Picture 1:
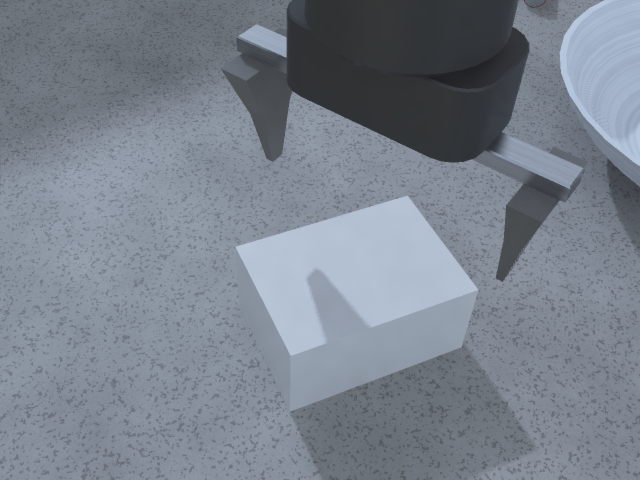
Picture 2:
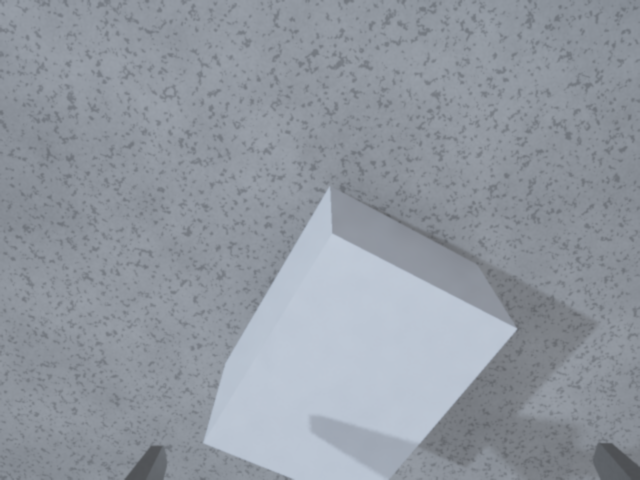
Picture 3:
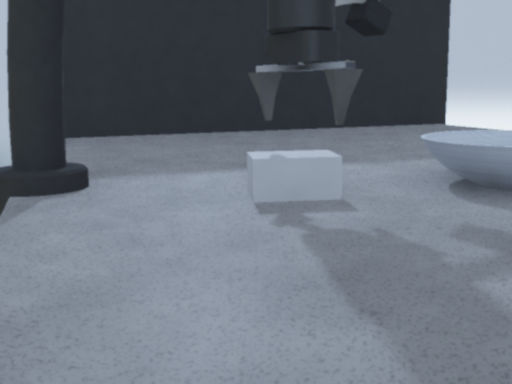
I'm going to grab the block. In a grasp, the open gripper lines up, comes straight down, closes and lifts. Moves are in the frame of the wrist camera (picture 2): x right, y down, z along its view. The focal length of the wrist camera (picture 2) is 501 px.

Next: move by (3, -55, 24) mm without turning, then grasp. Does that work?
No
